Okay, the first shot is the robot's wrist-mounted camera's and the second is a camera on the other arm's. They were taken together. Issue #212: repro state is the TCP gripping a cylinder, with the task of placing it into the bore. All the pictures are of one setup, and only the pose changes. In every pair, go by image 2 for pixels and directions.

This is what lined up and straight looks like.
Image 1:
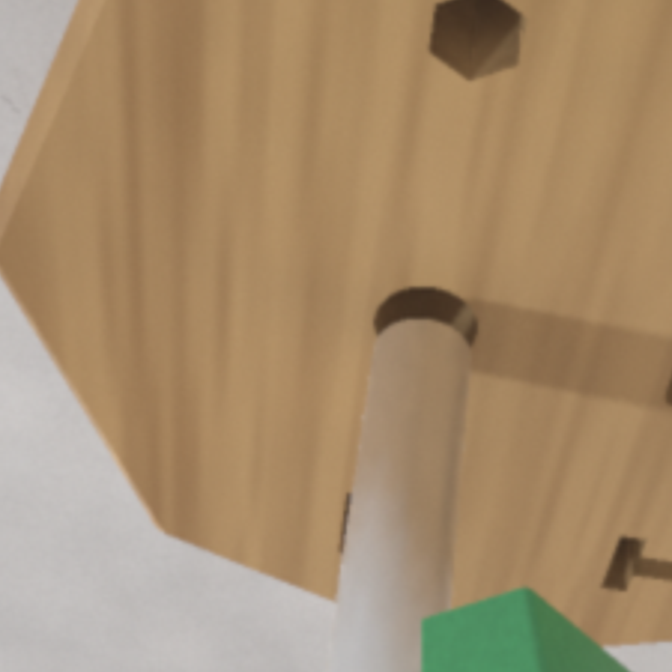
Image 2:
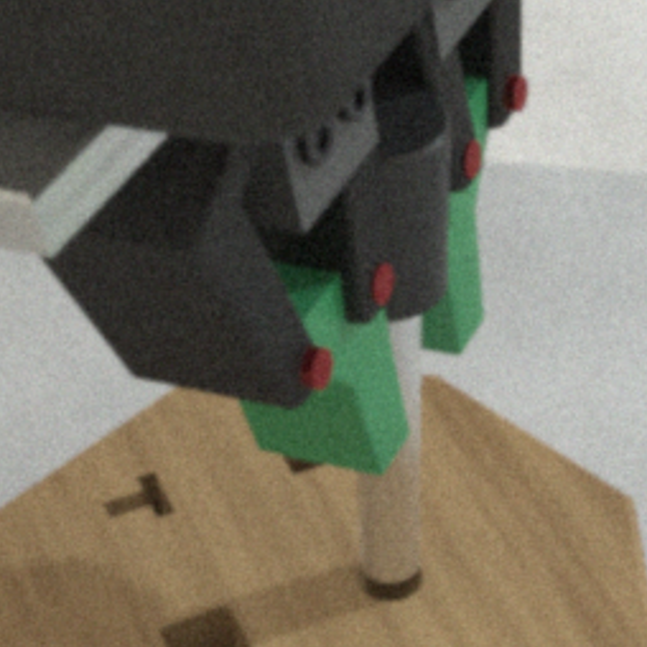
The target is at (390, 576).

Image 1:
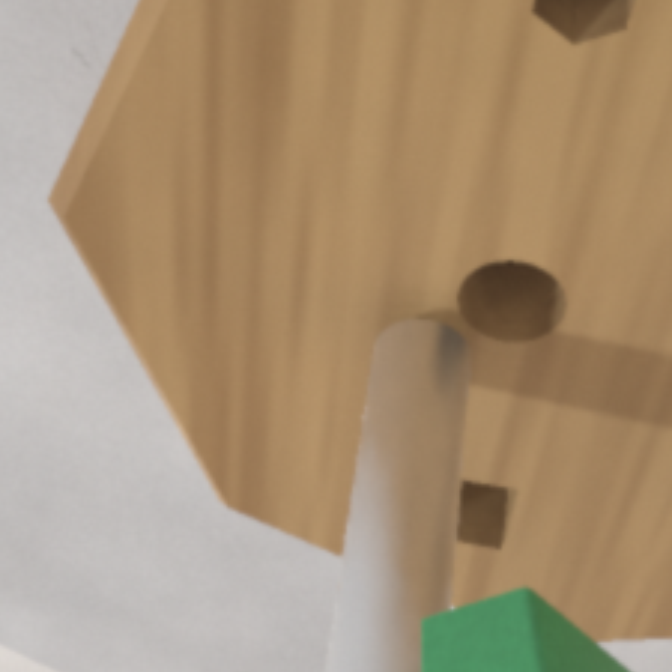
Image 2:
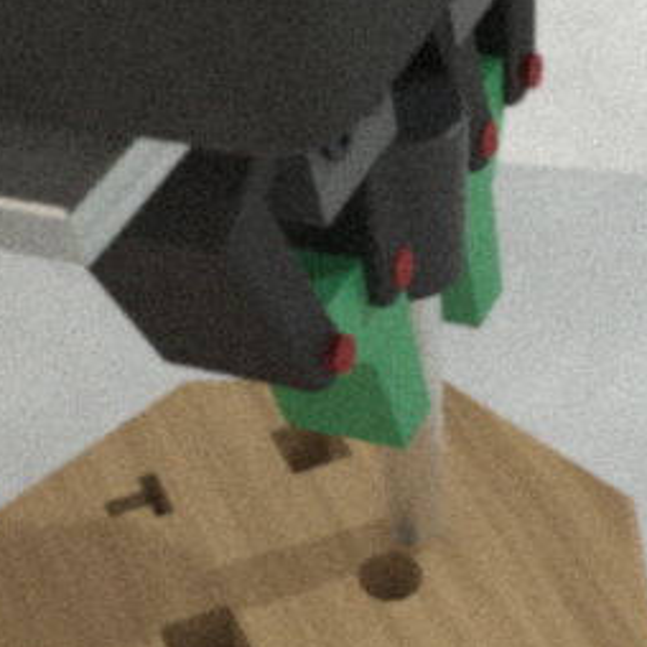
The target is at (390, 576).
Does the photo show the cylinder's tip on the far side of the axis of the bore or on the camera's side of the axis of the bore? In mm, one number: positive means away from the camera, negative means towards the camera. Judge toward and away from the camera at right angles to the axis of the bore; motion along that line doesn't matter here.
9
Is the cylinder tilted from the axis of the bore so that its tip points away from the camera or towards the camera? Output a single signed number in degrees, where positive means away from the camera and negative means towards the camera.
2.6
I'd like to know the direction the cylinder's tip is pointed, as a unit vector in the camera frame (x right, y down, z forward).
[-0.03, 0.58, 0.82]

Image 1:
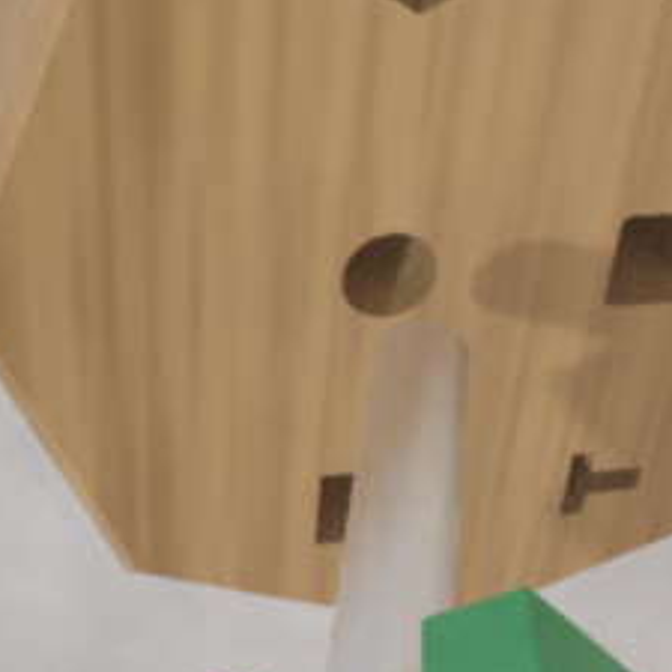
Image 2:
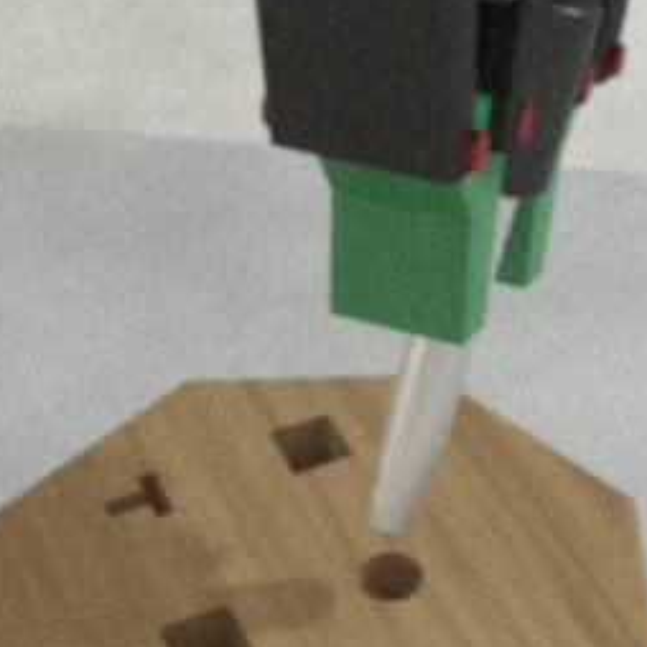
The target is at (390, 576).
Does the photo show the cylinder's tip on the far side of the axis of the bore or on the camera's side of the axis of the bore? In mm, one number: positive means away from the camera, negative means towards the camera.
0
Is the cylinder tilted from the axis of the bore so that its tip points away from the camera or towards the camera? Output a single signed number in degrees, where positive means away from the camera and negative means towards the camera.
-15.9
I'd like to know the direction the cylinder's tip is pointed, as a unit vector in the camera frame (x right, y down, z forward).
[-0.27, 0.79, 0.55]

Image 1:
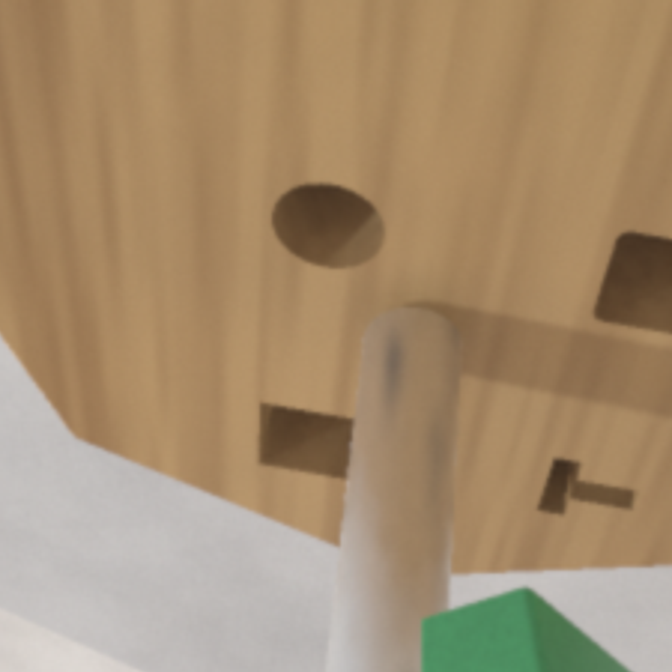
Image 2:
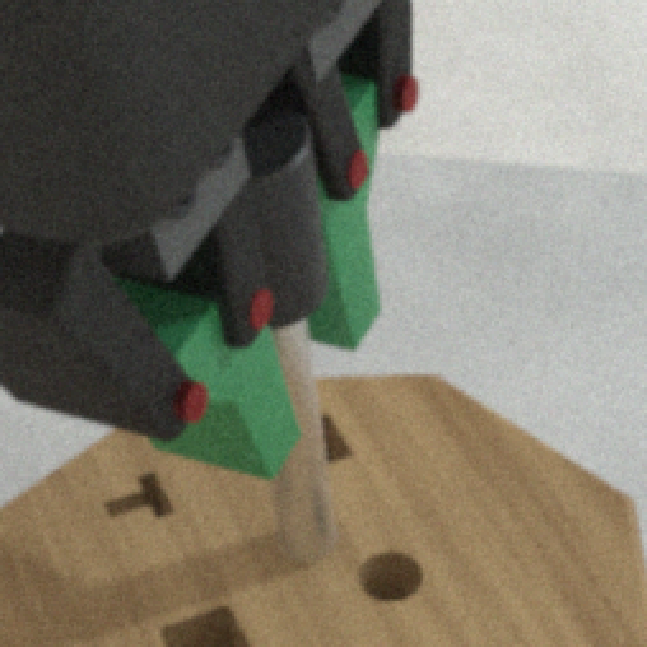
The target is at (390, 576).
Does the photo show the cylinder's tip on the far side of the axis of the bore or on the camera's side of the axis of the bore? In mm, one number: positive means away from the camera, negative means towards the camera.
7
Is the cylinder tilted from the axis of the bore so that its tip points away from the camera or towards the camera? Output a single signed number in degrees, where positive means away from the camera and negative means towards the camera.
4.4
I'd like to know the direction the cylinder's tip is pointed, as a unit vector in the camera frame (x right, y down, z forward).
[-0.01, 0.55, 0.84]

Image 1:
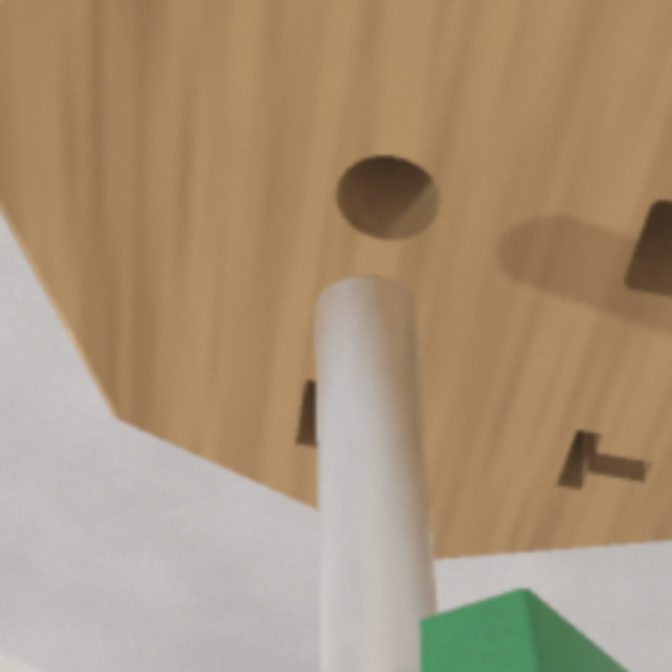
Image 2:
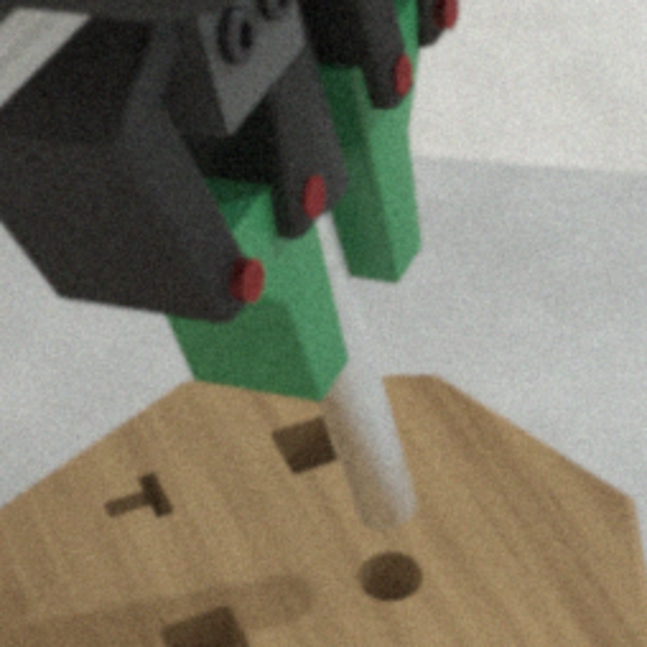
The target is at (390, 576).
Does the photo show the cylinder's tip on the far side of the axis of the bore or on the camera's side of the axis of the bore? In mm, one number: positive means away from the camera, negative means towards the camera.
1
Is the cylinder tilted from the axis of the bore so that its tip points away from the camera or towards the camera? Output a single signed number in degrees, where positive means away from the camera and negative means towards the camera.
-5.0
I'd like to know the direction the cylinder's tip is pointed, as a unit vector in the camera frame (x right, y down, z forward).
[0.17, 0.66, 0.73]

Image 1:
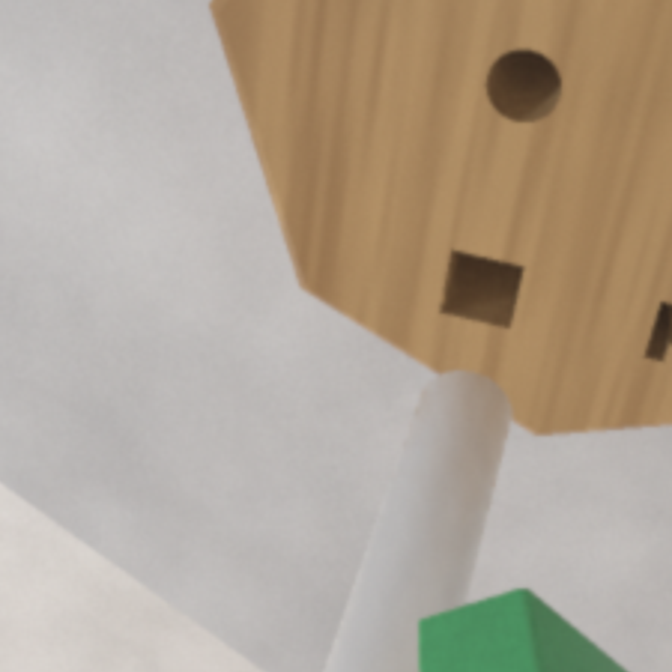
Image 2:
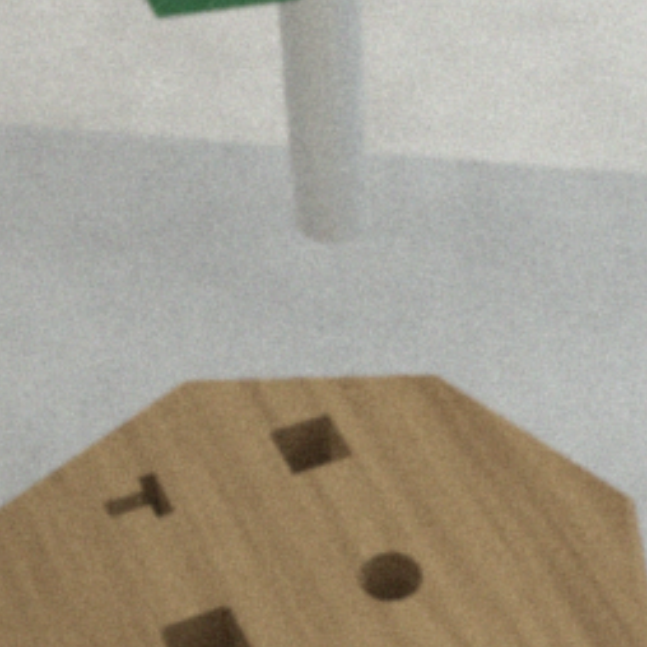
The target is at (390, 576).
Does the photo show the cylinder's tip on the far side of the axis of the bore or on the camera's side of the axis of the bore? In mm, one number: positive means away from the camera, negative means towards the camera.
3
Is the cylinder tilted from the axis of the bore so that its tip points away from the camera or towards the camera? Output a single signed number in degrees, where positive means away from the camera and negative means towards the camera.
0.0
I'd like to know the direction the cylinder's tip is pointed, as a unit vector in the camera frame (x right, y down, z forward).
[-0.05, 0.61, 0.79]
